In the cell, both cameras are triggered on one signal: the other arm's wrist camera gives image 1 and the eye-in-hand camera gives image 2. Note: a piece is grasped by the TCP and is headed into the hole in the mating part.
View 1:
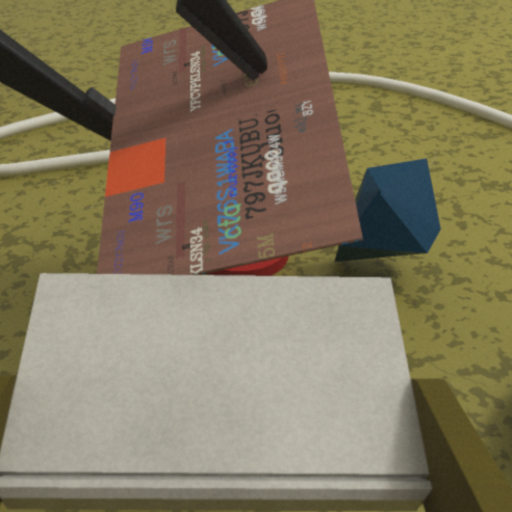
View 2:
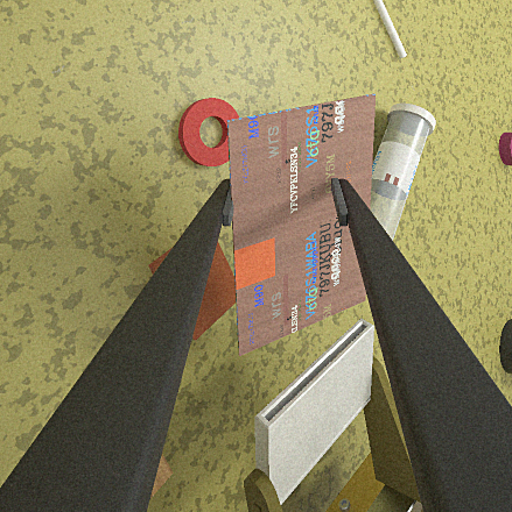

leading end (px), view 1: x=223, y=269
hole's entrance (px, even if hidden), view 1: x=216, y=285
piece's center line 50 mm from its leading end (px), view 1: x=217, y=104
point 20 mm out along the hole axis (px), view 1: x=217, y=204
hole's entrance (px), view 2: x=321, y=365
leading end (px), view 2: x=306, y=326
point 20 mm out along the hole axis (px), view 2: x=322, y=318
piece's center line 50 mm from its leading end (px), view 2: x=307, y=206
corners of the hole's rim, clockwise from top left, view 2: x=264, y=414, x=362, y=322, x=366, y=325, x=269, y=419
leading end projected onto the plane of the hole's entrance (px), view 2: x=306, y=350
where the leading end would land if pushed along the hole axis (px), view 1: x=223, y=314

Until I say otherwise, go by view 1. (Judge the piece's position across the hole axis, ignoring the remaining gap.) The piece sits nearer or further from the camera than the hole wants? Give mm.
Further, 8.4 mm.

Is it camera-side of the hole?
No.

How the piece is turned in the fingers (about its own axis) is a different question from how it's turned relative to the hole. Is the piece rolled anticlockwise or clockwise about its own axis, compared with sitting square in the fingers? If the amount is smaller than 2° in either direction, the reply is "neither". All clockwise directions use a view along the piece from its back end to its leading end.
anticlockwise

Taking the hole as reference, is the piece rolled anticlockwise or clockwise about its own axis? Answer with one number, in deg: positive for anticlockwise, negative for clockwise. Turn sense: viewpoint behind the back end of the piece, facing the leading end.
-18

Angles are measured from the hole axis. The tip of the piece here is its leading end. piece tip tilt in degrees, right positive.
2

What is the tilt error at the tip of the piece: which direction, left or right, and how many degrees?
Right, 2°

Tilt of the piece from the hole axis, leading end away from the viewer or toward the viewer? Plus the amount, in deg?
away, 1°

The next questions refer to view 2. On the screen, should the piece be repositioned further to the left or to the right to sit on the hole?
It should be repositioned further to the right.

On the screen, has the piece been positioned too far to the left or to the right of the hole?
It has been positioned too far to the left.
